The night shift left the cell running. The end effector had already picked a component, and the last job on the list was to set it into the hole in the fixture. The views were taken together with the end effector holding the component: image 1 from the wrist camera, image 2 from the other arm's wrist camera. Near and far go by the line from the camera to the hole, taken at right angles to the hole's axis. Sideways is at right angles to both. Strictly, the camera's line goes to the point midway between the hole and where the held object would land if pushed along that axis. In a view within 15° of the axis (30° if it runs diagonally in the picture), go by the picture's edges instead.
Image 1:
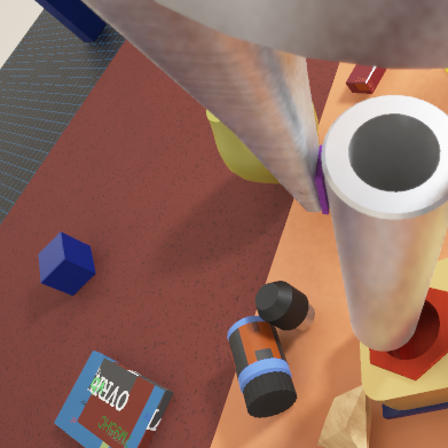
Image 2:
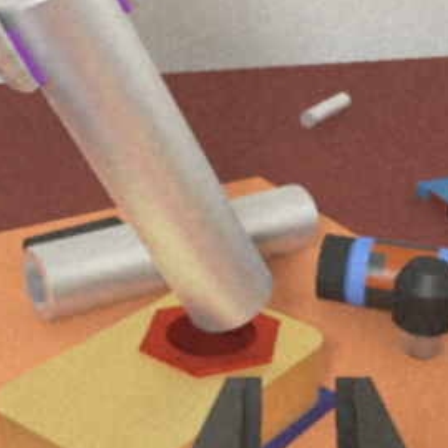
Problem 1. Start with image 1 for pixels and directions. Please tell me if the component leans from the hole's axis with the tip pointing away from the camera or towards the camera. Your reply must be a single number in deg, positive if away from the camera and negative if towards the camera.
26

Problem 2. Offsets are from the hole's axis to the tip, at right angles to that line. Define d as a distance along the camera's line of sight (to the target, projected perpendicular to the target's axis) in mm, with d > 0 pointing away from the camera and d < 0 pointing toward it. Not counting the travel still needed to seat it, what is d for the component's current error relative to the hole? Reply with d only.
6.4

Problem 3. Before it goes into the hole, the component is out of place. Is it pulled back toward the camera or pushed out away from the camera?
Pushed out
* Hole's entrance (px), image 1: [408, 327]
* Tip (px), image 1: [383, 318]
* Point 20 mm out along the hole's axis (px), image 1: [389, 312]
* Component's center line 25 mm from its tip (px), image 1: [384, 301]
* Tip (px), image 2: [230, 296]
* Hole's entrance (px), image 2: [211, 332]
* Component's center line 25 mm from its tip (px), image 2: [199, 244]
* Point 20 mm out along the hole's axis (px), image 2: [212, 279]
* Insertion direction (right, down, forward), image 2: [-0.04, 0.92, 0.38]
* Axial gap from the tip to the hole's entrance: 11.7 mm
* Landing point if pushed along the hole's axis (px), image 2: [230, 326]
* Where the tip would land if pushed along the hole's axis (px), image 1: [395, 326]

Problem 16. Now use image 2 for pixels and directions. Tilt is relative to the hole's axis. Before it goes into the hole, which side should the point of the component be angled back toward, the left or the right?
It should be angled back toward the left.

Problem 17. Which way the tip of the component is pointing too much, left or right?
It points too much to the right.
